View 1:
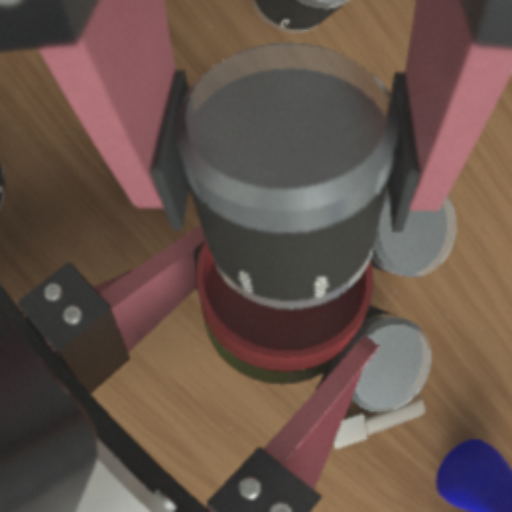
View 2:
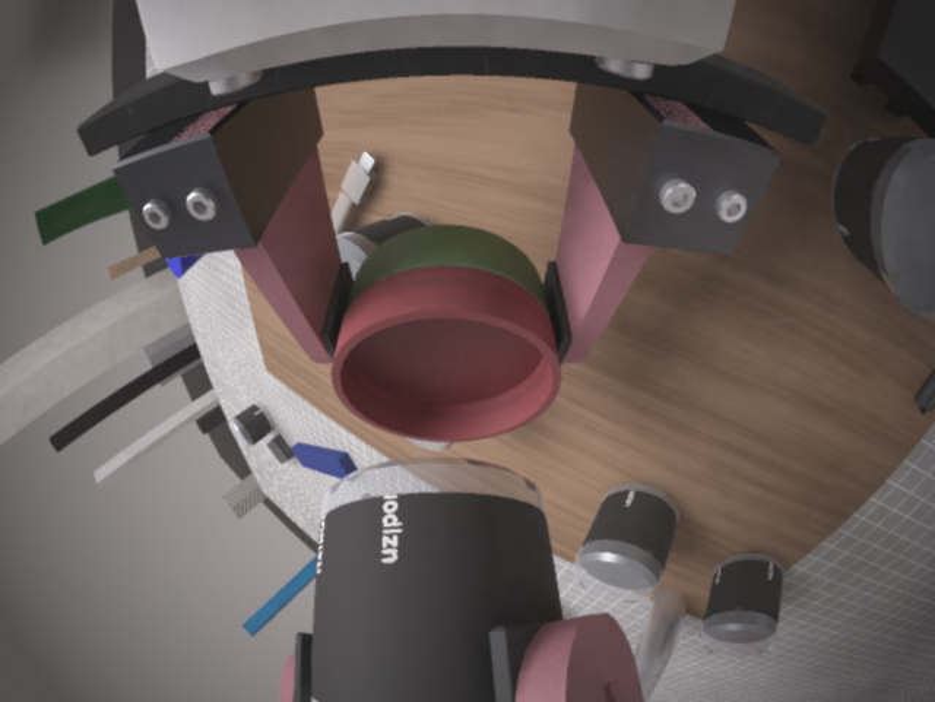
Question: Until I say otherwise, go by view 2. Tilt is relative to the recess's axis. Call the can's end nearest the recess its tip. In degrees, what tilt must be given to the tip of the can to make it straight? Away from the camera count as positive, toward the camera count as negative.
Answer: -5.0°
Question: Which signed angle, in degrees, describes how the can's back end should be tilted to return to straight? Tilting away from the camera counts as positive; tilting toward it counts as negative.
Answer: +5.0°
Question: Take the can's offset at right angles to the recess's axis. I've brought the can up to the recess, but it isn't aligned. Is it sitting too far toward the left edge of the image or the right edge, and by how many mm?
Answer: The left edge, 1.9 mm
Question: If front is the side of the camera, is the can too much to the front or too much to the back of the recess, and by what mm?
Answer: Too much to the front, 2.1 mm.
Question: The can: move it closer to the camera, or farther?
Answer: Farther
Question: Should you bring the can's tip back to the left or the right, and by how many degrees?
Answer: The right, 2.7°
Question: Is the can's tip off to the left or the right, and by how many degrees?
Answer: The left, 2.7°
